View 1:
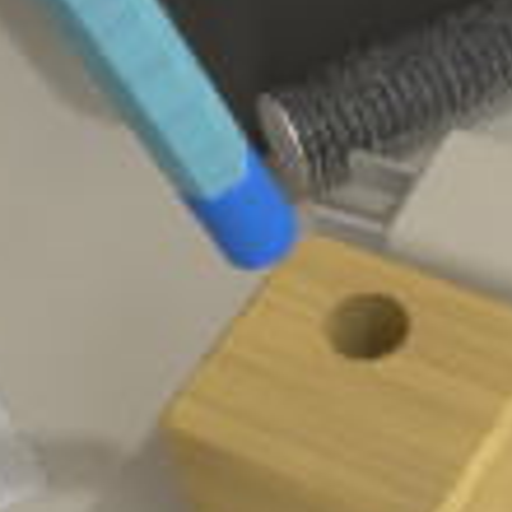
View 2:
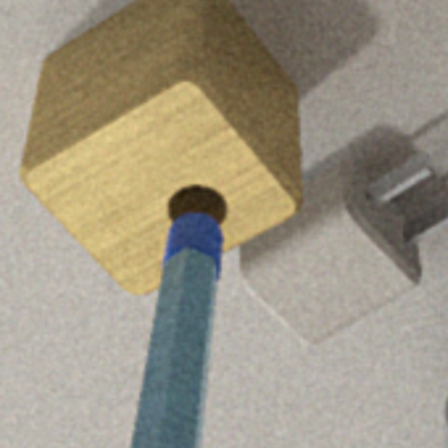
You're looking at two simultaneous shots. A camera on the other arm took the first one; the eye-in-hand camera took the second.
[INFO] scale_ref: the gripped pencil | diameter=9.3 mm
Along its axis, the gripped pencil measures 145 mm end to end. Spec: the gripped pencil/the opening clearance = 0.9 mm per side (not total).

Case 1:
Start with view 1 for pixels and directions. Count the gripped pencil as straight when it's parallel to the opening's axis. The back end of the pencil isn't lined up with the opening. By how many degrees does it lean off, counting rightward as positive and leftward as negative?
-13°

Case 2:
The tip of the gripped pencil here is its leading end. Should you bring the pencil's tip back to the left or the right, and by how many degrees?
The left, 13°

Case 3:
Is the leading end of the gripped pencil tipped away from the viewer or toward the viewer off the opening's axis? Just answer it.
away

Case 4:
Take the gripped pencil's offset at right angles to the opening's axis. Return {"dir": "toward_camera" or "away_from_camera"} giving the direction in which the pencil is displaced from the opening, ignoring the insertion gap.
{"dir": "toward_camera"}

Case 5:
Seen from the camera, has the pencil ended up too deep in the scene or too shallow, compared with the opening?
Too shallow

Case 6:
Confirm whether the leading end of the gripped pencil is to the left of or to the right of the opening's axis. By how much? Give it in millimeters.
left, 10.0 mm

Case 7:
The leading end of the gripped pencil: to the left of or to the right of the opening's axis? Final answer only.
left

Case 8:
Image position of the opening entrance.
x=367, y=326

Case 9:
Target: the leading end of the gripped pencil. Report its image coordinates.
x=262, y=240

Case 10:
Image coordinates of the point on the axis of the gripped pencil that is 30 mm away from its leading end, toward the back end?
x=146, y=72

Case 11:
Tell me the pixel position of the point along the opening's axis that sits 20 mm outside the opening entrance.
x=347, y=217

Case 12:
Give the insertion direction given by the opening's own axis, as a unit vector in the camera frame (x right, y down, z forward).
[0.01, 0.55, 0.84]

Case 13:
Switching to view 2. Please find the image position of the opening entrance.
x=197, y=209

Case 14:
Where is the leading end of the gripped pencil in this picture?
x=195, y=236

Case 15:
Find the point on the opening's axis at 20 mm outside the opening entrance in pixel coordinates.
x=193, y=280

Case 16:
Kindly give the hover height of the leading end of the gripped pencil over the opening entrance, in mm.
21.1 mm

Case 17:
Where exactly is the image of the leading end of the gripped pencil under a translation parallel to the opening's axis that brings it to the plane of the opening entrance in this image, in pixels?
x=199, y=163

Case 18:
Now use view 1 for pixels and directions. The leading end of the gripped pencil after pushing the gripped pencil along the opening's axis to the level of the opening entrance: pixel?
x=290, y=354

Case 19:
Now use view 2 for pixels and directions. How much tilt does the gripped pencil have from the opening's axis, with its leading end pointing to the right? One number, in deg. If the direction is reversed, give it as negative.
2

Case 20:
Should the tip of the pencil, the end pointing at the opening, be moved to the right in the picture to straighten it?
No
